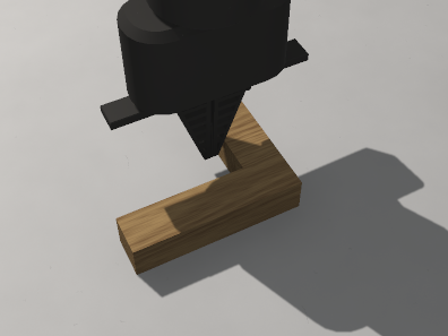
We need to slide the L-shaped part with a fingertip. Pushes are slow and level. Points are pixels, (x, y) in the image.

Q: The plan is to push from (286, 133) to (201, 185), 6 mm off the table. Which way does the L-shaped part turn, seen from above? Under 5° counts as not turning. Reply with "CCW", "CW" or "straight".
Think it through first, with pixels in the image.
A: In the image, it goes mostly left.
The center of mass is at (219, 169). Projected to the push's height, it's at (219, 175).
The push's line passes through the center of mass.
Pushing left, through the center of mass, slides it with almost no turn.
Answer: straight
